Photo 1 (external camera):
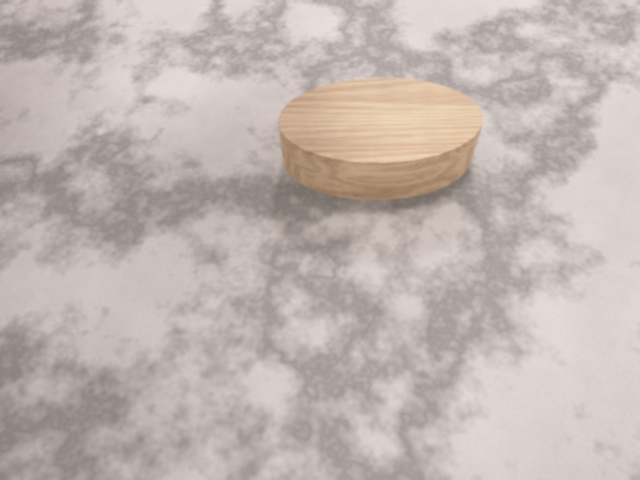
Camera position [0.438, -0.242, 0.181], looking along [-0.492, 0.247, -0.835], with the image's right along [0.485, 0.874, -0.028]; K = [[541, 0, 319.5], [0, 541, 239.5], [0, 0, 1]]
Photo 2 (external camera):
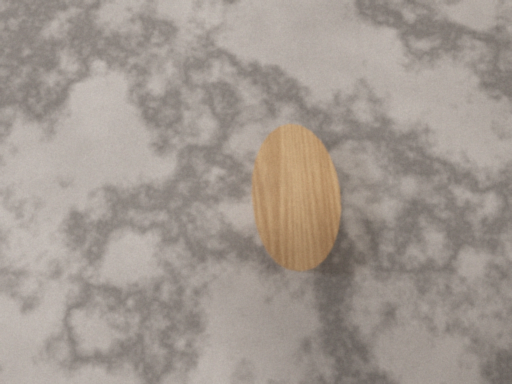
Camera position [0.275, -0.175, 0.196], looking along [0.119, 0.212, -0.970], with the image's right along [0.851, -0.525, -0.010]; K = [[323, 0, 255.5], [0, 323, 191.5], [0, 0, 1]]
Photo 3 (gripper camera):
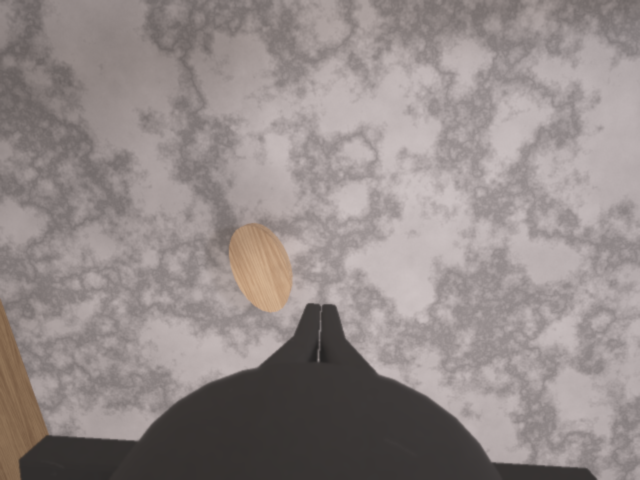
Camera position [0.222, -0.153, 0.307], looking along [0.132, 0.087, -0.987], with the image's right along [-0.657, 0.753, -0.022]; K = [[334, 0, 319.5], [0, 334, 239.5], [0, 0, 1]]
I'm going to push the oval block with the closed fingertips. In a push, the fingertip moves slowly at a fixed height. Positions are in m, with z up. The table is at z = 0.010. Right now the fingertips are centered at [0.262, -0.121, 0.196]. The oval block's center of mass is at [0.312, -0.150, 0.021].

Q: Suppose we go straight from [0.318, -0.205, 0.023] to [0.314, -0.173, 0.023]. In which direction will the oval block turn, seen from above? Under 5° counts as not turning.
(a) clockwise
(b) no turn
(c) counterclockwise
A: b
